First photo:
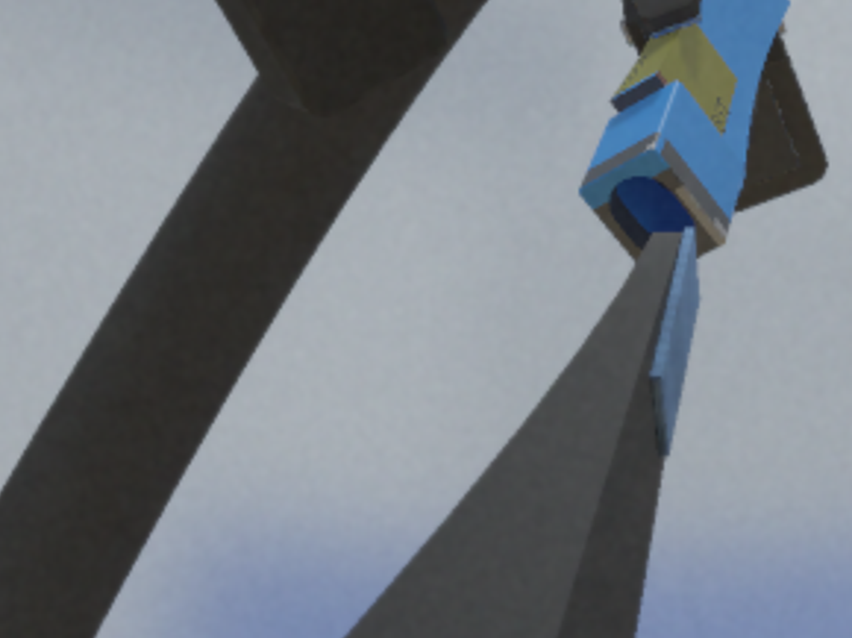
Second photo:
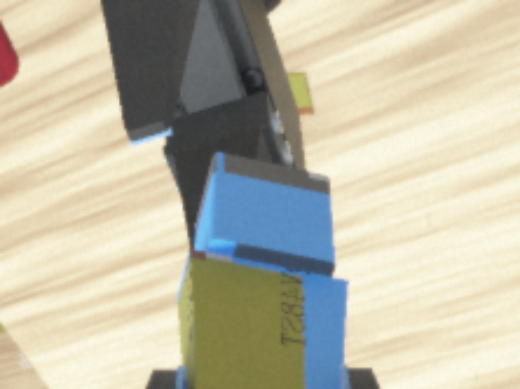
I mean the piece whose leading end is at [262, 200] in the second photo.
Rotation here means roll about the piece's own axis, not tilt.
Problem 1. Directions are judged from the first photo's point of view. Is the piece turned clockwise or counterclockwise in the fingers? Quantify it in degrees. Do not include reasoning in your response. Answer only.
14.4° counterclockwise
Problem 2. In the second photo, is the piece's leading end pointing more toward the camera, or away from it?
away
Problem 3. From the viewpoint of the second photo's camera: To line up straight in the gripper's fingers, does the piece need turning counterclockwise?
yes
